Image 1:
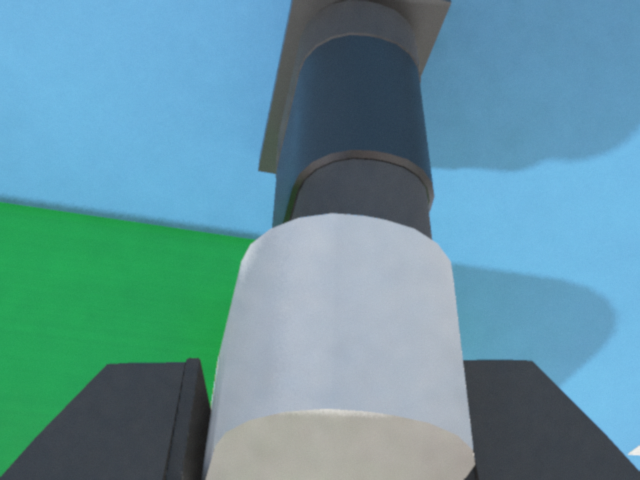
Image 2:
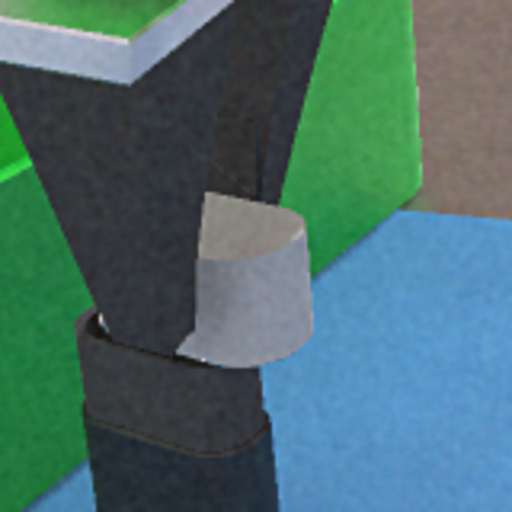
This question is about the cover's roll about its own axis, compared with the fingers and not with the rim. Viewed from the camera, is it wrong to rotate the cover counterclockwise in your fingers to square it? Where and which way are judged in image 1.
No
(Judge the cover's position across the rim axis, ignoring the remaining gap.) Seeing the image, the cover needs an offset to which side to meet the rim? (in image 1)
The right
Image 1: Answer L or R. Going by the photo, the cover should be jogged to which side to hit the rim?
R
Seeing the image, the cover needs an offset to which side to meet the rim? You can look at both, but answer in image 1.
The right
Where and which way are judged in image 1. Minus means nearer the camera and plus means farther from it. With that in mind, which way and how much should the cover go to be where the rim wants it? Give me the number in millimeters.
+6 mm
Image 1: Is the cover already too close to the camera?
Yes
